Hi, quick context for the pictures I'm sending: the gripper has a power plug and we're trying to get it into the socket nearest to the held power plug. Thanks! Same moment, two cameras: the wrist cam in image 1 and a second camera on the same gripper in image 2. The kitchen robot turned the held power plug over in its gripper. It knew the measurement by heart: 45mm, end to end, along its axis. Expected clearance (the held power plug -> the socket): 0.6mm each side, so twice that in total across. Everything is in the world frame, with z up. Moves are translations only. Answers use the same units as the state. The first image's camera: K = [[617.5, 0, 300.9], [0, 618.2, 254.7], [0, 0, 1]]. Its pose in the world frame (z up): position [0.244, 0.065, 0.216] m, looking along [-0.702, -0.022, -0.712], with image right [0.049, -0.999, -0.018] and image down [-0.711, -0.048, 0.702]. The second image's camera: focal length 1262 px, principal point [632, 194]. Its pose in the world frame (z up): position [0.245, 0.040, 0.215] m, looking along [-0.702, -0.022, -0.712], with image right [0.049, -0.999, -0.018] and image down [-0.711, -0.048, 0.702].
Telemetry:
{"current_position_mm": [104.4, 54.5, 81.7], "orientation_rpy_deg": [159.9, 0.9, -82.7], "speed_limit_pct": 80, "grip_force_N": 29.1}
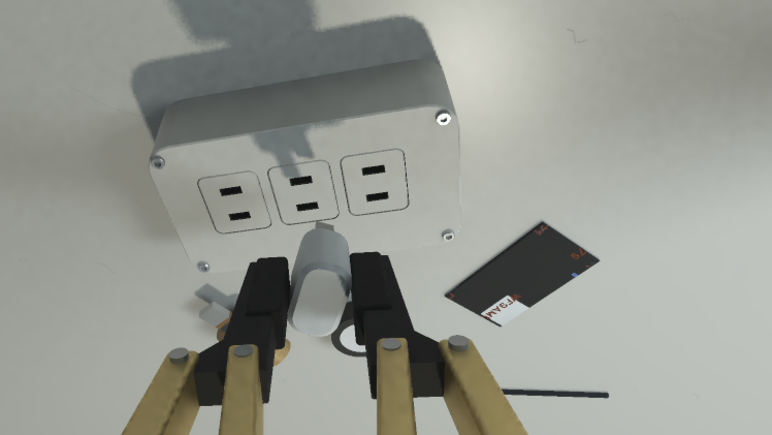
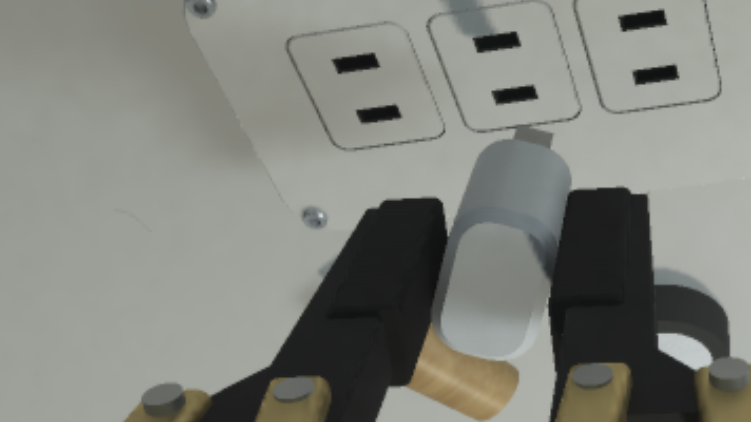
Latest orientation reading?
[159.9, 0.9, -82.7]
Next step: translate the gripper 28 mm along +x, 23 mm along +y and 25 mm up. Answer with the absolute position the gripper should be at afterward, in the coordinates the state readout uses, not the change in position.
[132.4, 77.5, 106.7]
